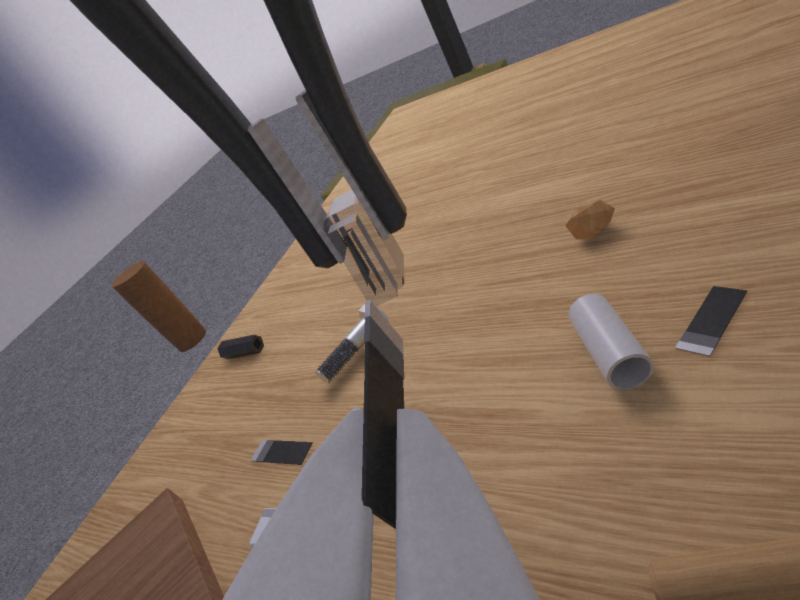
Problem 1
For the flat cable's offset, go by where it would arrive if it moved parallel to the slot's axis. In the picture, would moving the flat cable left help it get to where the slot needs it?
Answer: Yes

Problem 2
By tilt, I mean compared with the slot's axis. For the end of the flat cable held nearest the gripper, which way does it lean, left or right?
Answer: right

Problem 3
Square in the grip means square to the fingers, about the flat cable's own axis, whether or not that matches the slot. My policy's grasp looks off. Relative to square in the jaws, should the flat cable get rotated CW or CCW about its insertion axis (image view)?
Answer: CW

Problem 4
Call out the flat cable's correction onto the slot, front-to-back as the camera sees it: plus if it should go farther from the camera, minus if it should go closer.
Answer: -7.1 mm

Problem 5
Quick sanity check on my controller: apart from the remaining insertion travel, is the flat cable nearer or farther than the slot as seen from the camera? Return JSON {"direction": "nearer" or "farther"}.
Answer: {"direction": "farther"}

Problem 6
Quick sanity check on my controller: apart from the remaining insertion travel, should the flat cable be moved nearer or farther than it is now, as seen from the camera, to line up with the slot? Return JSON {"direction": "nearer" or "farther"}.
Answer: {"direction": "nearer"}

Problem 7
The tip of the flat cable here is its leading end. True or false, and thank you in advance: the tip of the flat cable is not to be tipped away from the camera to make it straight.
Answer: False
